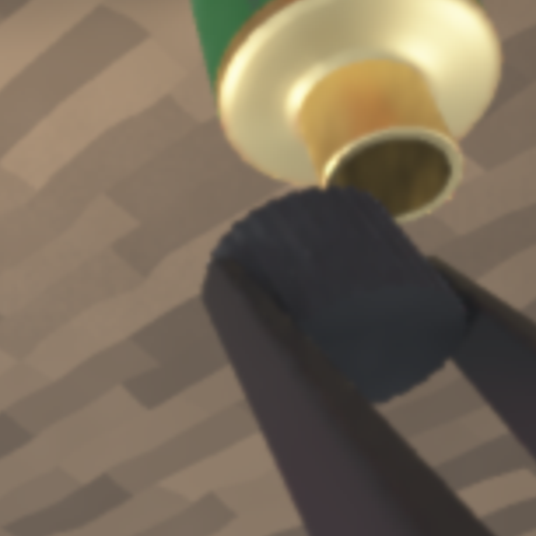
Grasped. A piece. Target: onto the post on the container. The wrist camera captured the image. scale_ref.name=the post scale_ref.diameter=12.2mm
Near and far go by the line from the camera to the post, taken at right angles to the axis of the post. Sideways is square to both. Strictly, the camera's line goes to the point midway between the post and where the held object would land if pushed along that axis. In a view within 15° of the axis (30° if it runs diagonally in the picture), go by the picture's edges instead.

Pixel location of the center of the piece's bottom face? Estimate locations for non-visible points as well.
[295, 252]
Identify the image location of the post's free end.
[392, 179]
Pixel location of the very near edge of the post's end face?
[377, 133]
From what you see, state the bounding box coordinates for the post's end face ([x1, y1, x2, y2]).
[322, 128, 464, 226]
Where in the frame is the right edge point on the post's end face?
[463, 158]
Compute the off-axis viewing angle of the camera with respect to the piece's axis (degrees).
51°
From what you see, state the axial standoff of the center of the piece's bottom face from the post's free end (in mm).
4 mm
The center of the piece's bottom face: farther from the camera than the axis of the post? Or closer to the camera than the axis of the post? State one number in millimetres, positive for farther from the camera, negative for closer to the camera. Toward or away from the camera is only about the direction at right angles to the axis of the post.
2
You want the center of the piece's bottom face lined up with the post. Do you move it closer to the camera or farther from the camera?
Closer
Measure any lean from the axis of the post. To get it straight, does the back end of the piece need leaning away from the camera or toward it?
Toward the camera
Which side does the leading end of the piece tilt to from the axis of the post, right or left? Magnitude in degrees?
Left, 12°
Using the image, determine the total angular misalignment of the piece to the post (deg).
15°
